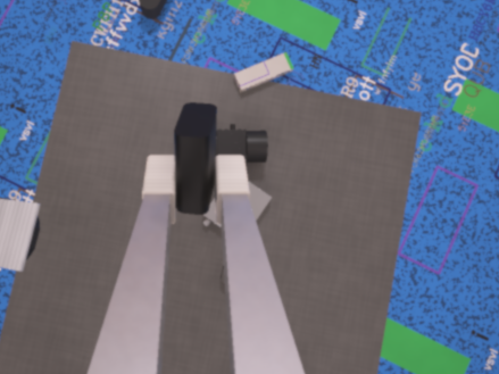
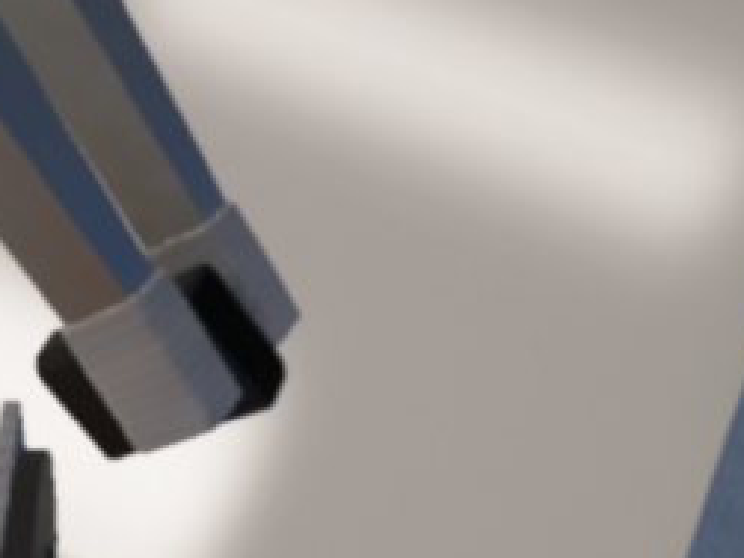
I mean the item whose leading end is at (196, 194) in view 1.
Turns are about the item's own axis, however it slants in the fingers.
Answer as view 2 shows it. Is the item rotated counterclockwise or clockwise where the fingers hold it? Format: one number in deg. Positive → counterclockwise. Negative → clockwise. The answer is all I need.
9

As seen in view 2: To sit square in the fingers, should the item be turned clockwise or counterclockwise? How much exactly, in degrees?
9° clockwise

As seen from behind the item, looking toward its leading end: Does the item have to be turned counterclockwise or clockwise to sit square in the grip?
counterclockwise

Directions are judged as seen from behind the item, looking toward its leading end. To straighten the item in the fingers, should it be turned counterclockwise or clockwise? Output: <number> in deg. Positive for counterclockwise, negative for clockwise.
9
